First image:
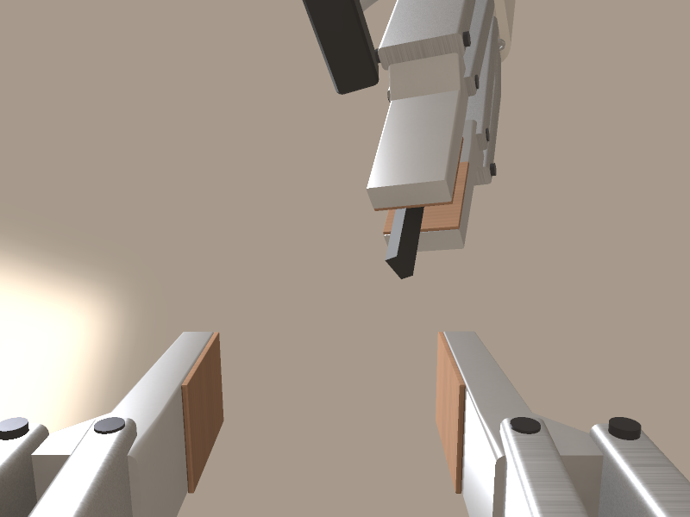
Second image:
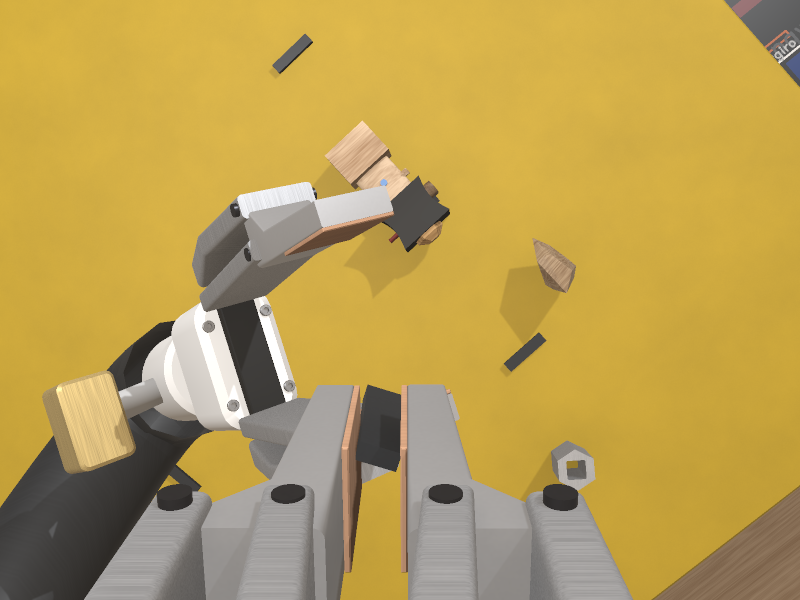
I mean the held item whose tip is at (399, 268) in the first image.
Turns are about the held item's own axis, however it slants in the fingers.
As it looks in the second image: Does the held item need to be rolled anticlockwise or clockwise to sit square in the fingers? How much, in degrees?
18.1° anticlockwise
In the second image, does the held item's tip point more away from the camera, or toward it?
Away
